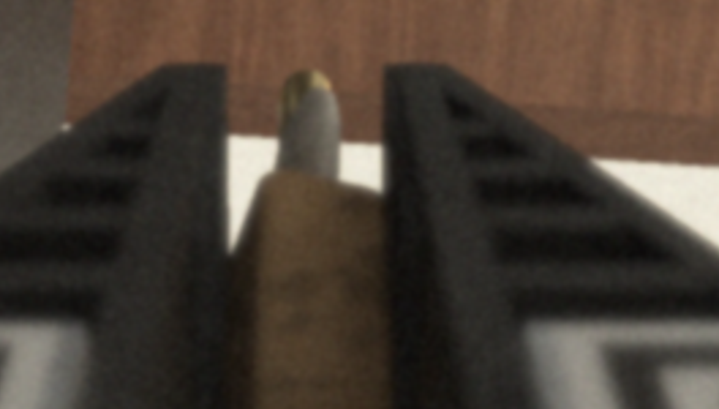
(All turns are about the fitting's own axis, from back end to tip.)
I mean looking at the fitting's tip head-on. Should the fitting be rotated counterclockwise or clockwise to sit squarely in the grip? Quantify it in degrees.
16 degrees clockwise
